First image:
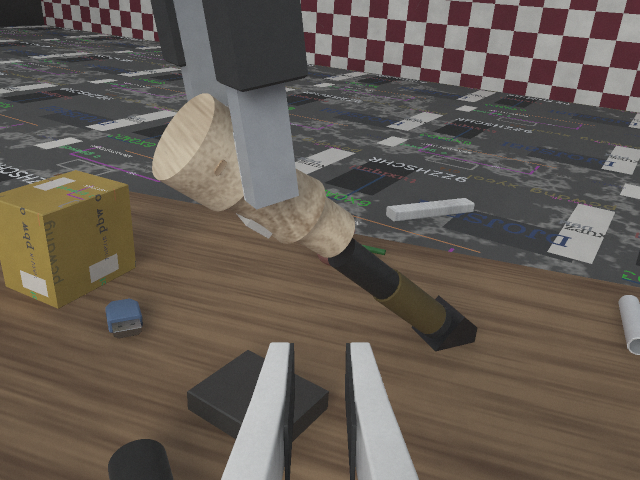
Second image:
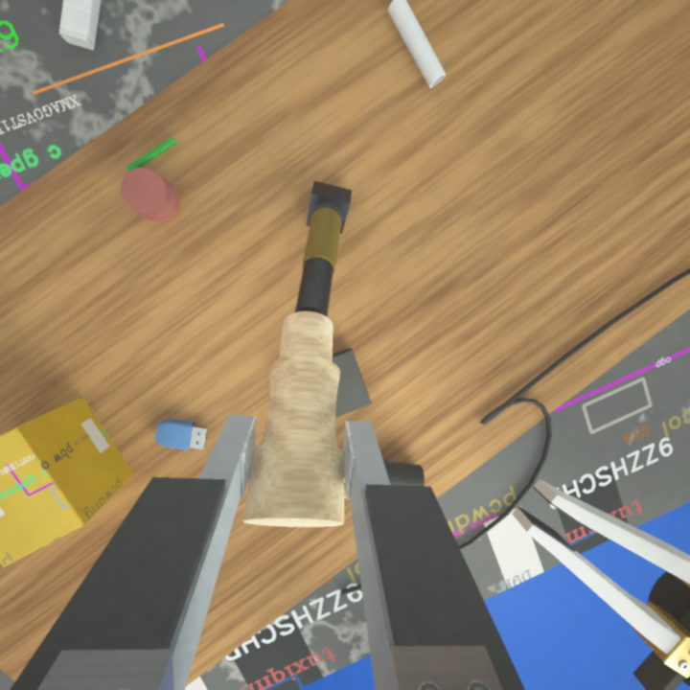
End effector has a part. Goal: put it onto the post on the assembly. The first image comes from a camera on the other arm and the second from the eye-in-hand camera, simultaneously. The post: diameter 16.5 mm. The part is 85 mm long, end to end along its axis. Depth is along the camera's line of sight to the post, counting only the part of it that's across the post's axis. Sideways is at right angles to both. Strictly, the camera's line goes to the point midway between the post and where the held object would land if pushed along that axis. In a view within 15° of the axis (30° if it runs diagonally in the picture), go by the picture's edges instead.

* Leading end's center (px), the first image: [335, 234]
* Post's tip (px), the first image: [341, 251]
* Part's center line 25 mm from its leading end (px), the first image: [297, 209]
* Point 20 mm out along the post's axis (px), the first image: [312, 229]
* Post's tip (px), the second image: [310, 317]
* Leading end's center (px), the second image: [308, 325]
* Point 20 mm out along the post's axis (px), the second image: [305, 351]
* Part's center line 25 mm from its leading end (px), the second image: [304, 372]
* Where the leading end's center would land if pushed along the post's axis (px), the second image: [310, 311]
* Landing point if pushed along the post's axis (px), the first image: [347, 243]
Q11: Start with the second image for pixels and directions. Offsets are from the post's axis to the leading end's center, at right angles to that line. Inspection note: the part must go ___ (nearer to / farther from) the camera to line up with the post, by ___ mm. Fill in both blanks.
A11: Farther from, 4.7 mm
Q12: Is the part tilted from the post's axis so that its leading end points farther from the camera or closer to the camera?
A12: Closer
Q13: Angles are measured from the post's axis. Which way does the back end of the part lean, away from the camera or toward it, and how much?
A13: Away from the camera, 4 degrees.
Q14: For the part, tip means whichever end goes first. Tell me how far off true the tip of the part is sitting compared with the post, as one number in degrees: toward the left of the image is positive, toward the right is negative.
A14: 4°
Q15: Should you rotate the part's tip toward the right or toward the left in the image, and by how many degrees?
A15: Toward the right, 4°
